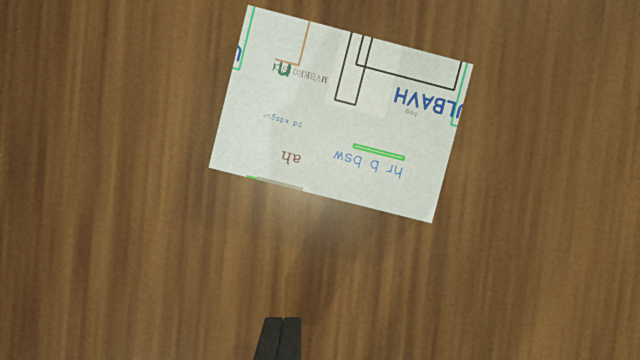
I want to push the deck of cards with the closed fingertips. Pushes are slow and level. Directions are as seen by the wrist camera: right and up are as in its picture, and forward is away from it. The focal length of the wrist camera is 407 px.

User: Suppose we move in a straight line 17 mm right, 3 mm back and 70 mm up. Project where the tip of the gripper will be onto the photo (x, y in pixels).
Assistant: (325, 164)

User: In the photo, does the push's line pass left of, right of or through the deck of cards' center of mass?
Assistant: Through it

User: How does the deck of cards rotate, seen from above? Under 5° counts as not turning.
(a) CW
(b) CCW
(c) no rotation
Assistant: c
